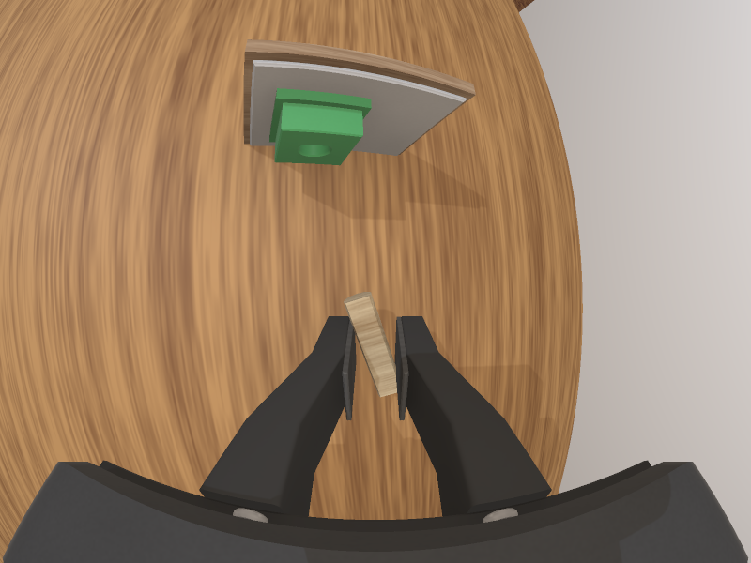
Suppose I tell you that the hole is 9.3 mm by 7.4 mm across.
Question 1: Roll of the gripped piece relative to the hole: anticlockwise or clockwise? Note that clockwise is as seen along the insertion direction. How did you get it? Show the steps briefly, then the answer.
Across its tip, its midline runs from x=343, y=301 to x=371, y=293
Matched to the hole, that would run from x=344, y=302 to x=370, y=291
So it's rolled about 23° anticlockwise
=> anticlockwise
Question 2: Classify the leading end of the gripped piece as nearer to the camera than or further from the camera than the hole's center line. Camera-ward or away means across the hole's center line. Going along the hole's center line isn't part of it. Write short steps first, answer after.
Tip at x=357, y=297, hole at x=314, y=149
Gap along the axis ≈ 43.9 mm
Pushed straight in, it lands at x=351, y=161
Its miss has a component of 12.4 px further from the camera
Scale that way ≈ 1.29 px/mm
Offset = 12.4 / 1.29 = 9.6 mm
=> further
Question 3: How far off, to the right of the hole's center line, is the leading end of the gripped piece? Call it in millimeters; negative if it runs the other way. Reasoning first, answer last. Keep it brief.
Tip at x=357, y=297, hole at x=314, y=149
Gap along the axis ≈ 43.9 mm
Pushed straight in, it lands at x=351, y=161
Its miss has a component of 36.2 px to the right
Scale that way ≈ 3.24 px/mm
Offset = 36.2 / 3.24 = 11.2 mm
=> 11.2
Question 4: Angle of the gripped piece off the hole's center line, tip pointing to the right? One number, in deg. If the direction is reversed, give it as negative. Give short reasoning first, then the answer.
Tip at x=357, y=297
30 mm back along its center line: x=385, y=377
If it were straight, that would be at x=363, y=390
The difference has a component of 25.4 px to the right
At about 3.02 px/mm, that's 25.4 / 3.02 = 8.4 mm
Its rear end leans asin(8.4 / 30) = 16° that way, so its tip points to the left
=> -16
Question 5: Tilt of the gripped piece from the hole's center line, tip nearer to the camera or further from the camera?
nearer
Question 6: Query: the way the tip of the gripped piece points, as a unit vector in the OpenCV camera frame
[-0.30, -0.93, -0.23]
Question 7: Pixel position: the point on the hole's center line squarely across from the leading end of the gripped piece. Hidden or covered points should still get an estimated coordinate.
x=319, y=301
